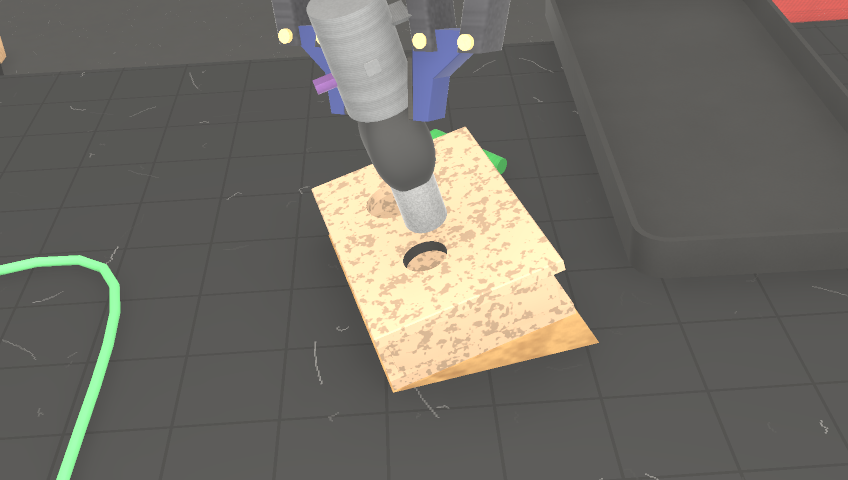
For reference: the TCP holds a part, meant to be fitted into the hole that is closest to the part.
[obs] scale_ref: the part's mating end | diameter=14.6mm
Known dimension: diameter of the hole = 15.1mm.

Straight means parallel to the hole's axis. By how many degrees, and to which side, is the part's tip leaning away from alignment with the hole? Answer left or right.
2 degrees, right

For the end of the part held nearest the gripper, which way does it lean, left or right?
left

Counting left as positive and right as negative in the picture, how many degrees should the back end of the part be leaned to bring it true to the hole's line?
-2°

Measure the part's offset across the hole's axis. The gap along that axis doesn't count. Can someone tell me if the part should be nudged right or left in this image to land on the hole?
It should be nudged left.

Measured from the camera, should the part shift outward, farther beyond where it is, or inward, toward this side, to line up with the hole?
Inward

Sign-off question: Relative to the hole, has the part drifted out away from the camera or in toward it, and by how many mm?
Out away from the camera, 9.8 mm

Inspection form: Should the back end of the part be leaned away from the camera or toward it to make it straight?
The back end should be leaned 2° away from the camera.

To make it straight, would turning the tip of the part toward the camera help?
Yes

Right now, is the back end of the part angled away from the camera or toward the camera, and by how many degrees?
Toward the camera, 2 degrees
